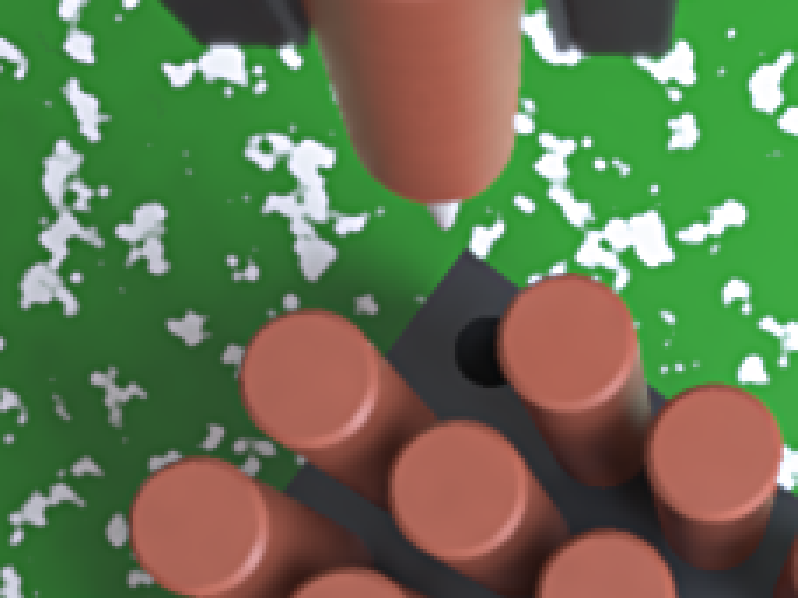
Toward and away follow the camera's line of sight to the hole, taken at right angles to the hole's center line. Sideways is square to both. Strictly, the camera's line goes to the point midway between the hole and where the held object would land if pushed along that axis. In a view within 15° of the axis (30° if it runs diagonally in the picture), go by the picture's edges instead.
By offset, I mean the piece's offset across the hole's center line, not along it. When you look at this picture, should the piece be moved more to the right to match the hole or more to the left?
left
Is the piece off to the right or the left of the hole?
It's off to the right.
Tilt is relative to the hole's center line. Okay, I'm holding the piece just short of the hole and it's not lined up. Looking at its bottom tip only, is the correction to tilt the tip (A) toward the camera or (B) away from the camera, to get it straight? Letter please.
A
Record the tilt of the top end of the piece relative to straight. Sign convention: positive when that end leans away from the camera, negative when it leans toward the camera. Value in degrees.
-10°
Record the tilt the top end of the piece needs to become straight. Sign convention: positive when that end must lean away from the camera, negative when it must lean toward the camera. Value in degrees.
10°
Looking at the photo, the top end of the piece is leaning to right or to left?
right
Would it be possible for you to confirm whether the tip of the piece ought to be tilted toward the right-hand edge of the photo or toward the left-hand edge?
It ought to be tilted toward the right-hand edge.
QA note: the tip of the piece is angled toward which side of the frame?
Left
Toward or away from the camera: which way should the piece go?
Toward the camera
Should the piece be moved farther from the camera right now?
No
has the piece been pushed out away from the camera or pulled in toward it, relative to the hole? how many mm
pushed out away from the camera, 6 mm
